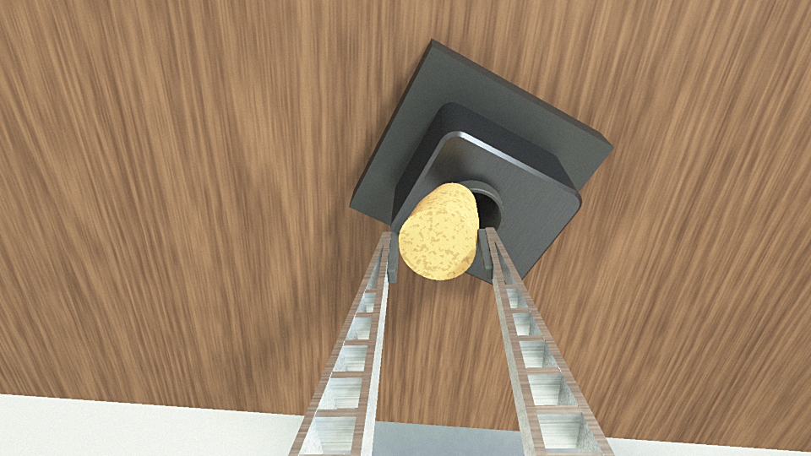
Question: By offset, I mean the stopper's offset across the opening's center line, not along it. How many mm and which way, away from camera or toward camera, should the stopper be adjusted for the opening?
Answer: 11.2 mm away from the camera.

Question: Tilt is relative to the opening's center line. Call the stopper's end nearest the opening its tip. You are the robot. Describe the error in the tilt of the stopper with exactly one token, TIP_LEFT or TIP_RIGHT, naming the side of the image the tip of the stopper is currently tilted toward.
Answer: TIP_RIGHT

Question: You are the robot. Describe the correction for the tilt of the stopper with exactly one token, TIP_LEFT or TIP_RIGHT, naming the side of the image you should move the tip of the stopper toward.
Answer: TIP_LEFT

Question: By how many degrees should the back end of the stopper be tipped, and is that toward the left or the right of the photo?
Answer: 10°, toward the right.

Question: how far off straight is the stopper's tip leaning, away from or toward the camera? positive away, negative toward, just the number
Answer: +8°

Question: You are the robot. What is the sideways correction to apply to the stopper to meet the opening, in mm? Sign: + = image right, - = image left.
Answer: +5.9 mm

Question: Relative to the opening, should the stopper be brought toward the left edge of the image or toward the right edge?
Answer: It should be brought toward the right edge.

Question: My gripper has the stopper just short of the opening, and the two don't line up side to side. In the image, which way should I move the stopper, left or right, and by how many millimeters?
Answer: Right, 5.9 mm
